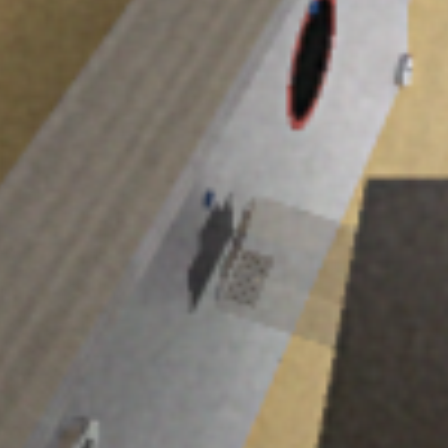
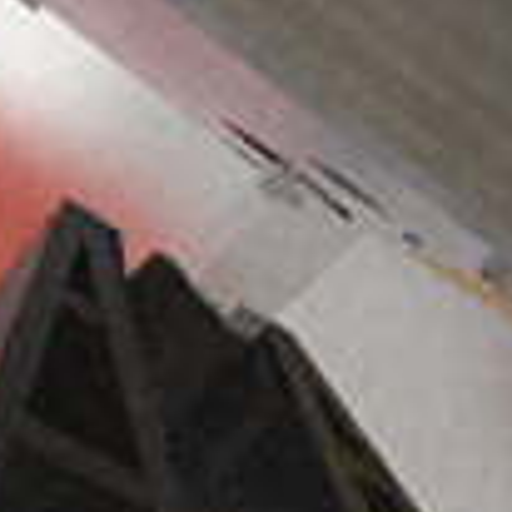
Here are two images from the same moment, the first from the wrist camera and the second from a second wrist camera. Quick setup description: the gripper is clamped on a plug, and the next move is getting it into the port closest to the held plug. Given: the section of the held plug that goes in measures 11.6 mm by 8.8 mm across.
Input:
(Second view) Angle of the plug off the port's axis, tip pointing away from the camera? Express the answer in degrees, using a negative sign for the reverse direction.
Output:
-1

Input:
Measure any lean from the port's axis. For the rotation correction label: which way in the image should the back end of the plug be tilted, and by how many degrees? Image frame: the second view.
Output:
Right, 10°

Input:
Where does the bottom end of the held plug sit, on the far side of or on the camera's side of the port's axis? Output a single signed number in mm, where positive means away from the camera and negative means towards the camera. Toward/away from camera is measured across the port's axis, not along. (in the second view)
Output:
2

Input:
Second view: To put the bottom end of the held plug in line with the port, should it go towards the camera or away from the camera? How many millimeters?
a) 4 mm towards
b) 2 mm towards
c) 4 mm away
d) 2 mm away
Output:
b

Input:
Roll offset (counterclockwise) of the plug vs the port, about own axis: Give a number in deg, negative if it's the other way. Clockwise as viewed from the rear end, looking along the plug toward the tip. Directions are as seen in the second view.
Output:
-8

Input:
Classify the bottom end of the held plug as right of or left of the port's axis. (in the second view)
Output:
left

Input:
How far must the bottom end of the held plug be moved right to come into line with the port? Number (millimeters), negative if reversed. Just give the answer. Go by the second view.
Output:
1
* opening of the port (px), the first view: x=211, y=252
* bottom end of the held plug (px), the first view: x=234, y=249
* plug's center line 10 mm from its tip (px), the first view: x=321, y=279
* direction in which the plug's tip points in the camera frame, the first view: [-0.95, -0.29, 0.12]
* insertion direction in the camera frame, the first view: [-0.95, -0.20, 0.26]
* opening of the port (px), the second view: x=341, y=182
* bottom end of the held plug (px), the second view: x=316, y=189
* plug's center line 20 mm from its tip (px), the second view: x=164, y=331
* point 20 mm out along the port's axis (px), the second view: x=214, y=352
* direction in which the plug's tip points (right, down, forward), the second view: [0.73, -0.69, 0.00]
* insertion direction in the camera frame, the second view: [0.61, -0.79, 0.05]
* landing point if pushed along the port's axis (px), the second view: x=327, y=174
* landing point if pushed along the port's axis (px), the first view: x=219, y=245

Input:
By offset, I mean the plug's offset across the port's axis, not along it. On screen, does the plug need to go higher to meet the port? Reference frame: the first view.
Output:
No

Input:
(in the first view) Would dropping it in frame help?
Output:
Yes
